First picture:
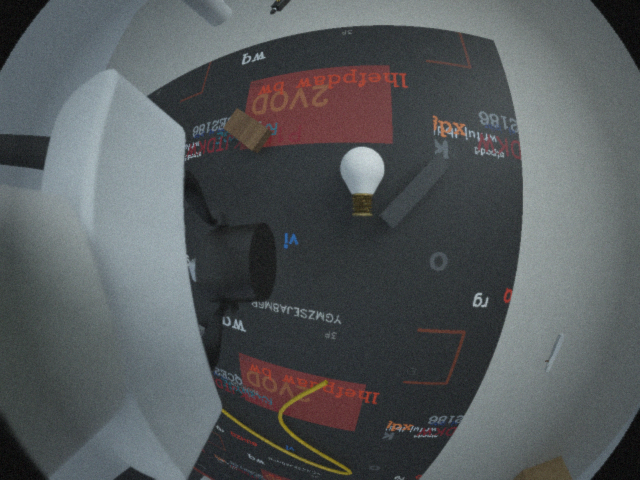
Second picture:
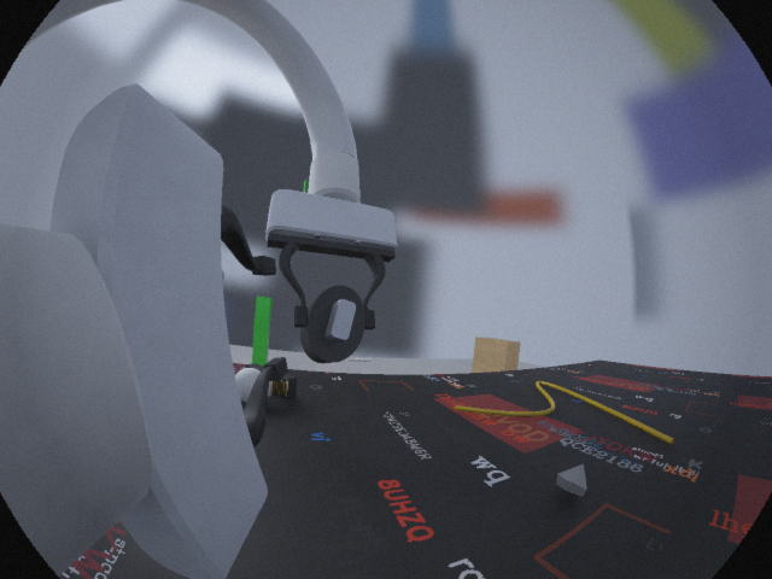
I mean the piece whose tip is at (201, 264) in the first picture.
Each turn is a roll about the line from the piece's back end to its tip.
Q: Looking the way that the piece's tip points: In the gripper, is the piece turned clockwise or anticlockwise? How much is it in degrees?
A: Anticlockwise, 17 degrees
